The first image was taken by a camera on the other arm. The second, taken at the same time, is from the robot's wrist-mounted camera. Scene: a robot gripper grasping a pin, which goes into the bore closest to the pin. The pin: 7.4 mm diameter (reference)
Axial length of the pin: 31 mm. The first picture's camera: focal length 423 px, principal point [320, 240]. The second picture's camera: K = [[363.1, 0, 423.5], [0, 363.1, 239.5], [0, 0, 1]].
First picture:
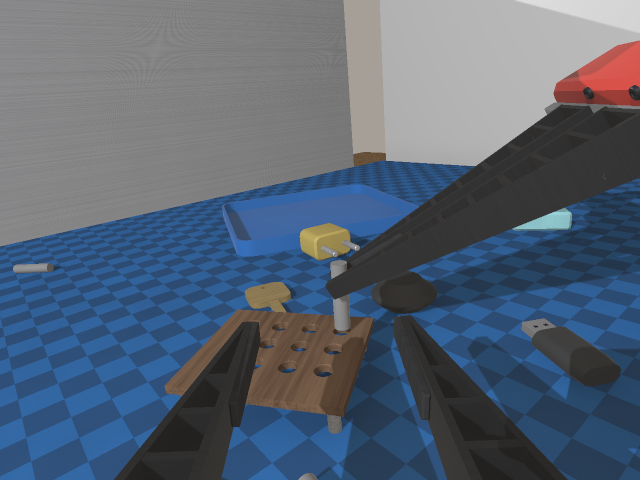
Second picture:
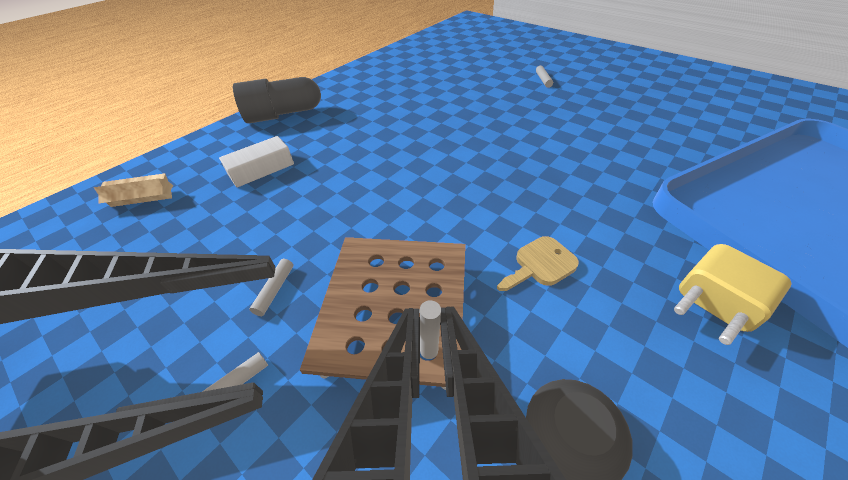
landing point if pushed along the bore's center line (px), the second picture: [429, 352]
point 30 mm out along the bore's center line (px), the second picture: [425, 312]
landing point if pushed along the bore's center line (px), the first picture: [343, 329]
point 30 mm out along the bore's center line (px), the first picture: [336, 270]
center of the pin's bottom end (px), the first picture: [342, 326]
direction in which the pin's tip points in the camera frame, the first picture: [0.07, 0.96, 0.28]
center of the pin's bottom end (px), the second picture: [429, 350]
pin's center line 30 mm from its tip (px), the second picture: [430, 311]
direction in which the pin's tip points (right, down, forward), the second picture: [0.00, 0.67, 0.74]
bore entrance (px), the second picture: [427, 351]
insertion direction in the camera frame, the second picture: [0.03, 0.68, 0.74]
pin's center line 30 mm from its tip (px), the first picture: [338, 266]
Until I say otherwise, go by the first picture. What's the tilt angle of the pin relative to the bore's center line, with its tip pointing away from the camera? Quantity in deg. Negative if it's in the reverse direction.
-2
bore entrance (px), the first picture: [341, 330]
